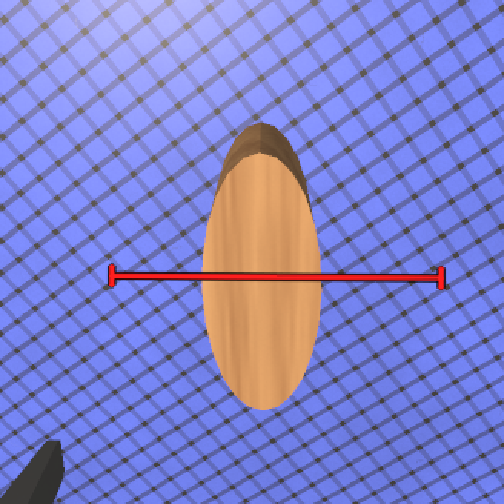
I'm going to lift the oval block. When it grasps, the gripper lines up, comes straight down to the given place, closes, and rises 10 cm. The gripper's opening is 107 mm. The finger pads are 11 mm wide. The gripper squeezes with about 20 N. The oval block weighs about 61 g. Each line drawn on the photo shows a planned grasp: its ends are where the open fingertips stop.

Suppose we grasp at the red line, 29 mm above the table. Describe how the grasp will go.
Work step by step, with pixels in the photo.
Open fingertips: (111, 275) and (441, 278)
Way in: clear.
The fingers overlap it by 12 mm from their tips.
Width at the pads: 36 mm
Once gripped, the pads press on it head-on.
Weight: about 61 g
Center of mass: (262, 262), 2 mm horizontally from the middle of where it's gripped
The pads can hold that.
Answer: It's held firmly, and lifts cleanly.
